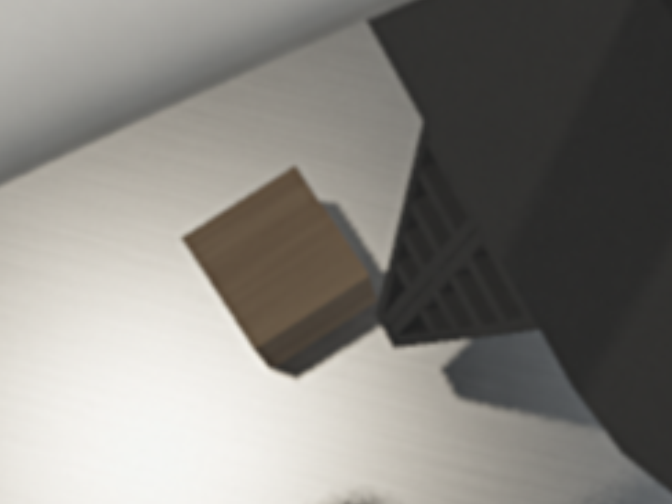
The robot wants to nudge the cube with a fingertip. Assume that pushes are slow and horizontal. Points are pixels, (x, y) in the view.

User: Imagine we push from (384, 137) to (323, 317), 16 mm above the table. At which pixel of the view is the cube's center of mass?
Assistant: (282, 270)

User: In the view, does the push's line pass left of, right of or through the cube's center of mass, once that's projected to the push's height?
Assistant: Right of it

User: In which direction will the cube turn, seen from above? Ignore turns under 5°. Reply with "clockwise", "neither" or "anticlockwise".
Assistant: clockwise
